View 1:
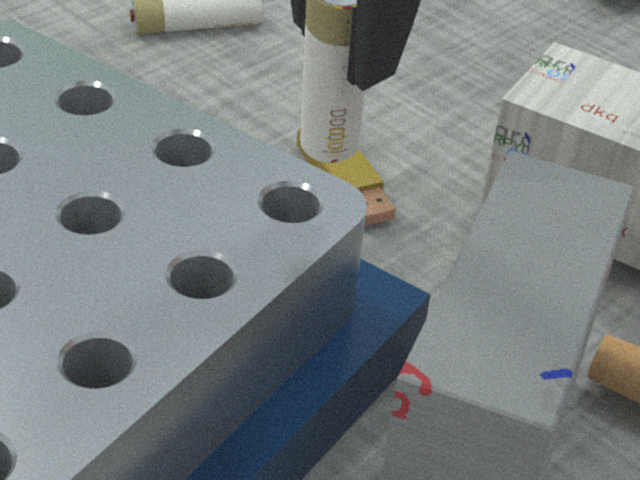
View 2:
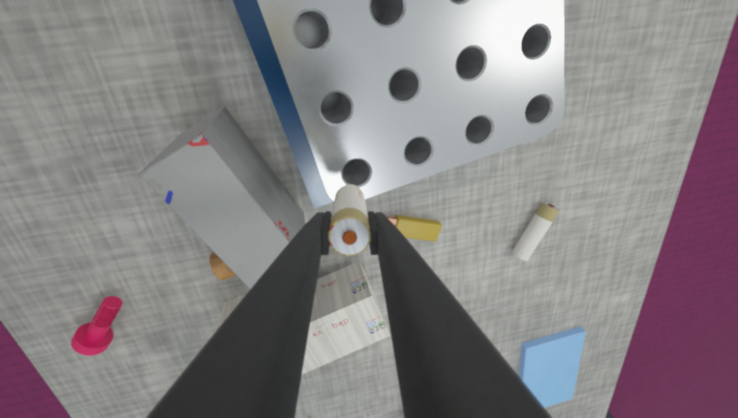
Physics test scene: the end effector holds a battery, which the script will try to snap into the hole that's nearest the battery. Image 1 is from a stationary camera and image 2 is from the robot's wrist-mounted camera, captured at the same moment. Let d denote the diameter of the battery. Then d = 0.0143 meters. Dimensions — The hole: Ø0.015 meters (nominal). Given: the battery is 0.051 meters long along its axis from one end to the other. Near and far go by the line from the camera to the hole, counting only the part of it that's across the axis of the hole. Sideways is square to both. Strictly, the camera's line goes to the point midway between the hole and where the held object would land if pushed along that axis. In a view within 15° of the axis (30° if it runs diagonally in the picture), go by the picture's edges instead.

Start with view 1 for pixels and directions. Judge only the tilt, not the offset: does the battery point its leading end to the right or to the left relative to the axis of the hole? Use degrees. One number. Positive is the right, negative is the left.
1
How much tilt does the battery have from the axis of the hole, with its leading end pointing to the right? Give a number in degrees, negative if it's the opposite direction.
1
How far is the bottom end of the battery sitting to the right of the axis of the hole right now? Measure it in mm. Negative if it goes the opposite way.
8.3
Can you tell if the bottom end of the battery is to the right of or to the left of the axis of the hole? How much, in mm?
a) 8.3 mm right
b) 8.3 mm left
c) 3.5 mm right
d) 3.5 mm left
a
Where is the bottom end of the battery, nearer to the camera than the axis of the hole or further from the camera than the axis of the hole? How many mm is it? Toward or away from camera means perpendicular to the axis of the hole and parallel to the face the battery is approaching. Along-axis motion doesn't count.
nearer, 3.0 mm
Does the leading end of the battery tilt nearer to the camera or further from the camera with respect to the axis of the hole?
further
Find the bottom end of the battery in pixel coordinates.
x=329, y=140
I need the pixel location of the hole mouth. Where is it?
x=291, y=201
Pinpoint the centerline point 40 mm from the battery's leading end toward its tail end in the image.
x=339, y=18
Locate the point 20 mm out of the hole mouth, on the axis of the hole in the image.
x=295, y=137
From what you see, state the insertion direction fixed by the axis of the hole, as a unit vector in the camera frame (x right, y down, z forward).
[-0.07, 0.76, 0.65]
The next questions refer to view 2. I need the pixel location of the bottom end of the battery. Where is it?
x=349, y=198
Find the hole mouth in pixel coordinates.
x=356, y=173
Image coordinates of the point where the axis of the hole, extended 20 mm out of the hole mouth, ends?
x=364, y=187
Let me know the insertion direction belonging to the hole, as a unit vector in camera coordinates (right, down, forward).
[-0.21, -0.41, 0.89]
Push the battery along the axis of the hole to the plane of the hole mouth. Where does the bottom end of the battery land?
x=342, y=182
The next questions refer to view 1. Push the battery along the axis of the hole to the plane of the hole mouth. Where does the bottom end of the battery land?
x=323, y=211
